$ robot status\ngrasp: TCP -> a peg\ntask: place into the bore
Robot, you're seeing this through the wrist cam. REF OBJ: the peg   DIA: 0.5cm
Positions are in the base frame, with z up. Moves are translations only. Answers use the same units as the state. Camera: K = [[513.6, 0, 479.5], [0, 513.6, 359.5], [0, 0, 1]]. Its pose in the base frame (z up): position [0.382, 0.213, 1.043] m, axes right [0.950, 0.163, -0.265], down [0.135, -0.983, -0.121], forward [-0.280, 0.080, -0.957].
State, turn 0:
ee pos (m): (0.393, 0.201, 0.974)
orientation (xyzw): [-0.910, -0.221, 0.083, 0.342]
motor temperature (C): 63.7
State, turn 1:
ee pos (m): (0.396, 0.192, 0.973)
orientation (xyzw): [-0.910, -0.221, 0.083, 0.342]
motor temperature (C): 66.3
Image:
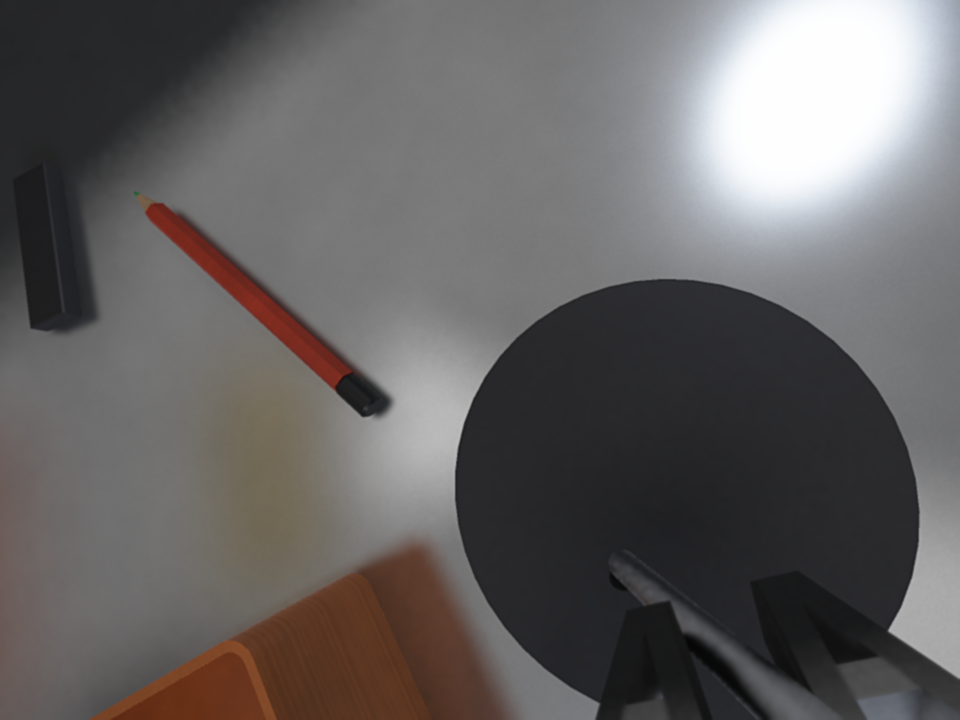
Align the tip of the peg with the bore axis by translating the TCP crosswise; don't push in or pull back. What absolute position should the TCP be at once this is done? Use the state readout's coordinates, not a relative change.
(0.398, 0.181, 0.973)
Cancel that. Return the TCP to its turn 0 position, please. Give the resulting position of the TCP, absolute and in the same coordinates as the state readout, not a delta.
(0.393, 0.201, 0.974)
